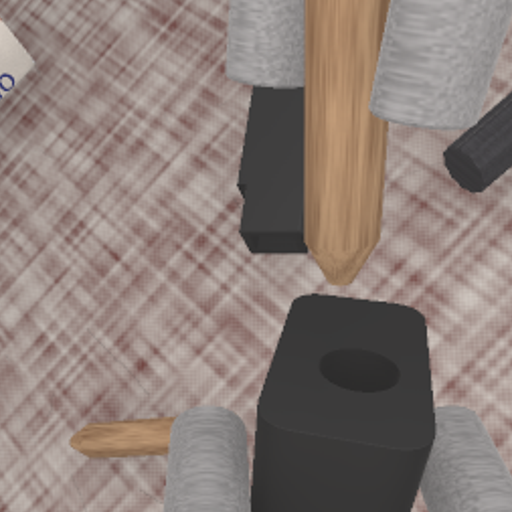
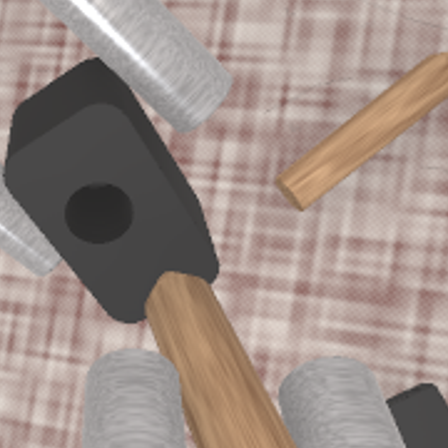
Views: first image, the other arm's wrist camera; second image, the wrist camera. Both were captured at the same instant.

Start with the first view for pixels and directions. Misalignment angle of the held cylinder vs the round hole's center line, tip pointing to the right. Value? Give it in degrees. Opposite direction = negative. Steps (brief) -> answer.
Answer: Tip at (340, 282)
30 mm back along its center line: (347, 63)
If it were straight, that would be at (375, 63)
The difference has a component of 27.9 px to the left
At about 7.81 px/mm, that's 27.9 / 7.81 = 3.6 mm
Its back end leans asin(3.6 / 30) = 7° that way, so its tip points to the right
So: 7
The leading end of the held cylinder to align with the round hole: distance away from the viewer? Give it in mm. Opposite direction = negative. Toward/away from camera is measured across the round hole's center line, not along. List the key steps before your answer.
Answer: The first view: tip at (340, 282), round hole at (359, 369)
The second view: tip at (168, 280), round hole at (99, 214)
Let g be the gap along the axis, d the offset away from the first view's camera, and s the offset to the right in the first view
s ≈ -5.1 mm
In the first view it looks 13.2 mm out along the axis: 0.85 g + 0.52 d + 0.02 s = 13.2
In the second view it looks 12.1 mm out along the axis: 0.49 g + 0.77 d + 0.41 s = 12.1
Solving: g = 7.2 mm, d = 13.9 mm
So: -13.9
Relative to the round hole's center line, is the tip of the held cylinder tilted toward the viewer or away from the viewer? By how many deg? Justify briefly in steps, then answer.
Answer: If it were straight, the held cylinder would be seen about 67° from end-on
It's seen about 71° from end-on
Its back end leans 71 - 67 = 4° away from the viewer, so its tip points toward the viewer
So: 4° toward
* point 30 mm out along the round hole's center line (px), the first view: (403, 148)
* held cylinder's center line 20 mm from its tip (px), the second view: (203, 357)
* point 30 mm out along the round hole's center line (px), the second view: (107, 324)
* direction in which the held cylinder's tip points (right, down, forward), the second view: [-0.15, -0.61, 0.78]
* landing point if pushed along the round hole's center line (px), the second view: (164, 258)
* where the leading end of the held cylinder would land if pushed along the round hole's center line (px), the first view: (333, 321)
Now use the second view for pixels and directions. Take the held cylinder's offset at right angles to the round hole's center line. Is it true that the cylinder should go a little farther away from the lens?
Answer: No
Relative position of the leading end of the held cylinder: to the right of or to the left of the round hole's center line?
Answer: right
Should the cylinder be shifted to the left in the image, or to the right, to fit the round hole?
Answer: It should be shifted to the left.
